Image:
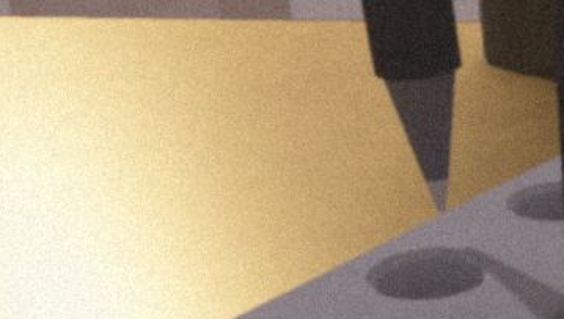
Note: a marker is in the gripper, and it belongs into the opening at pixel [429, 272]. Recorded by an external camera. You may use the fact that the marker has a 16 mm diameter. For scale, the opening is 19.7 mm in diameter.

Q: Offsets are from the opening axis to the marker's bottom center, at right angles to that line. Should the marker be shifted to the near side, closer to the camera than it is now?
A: Yes
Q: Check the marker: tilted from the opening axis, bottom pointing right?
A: Yes
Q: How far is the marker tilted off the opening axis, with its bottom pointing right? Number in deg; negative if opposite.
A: 3
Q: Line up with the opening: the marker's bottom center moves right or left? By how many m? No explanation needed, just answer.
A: Left, 0.0036 m
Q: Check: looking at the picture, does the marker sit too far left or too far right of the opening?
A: Too far right
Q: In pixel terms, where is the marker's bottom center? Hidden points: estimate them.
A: [442, 211]
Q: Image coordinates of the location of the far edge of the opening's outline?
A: [427, 251]
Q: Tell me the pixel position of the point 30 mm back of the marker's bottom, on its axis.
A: [416, 56]
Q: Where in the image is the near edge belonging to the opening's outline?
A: [432, 295]
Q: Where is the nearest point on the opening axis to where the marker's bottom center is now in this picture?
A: [426, 249]
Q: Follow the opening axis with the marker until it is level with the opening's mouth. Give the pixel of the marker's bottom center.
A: [444, 232]
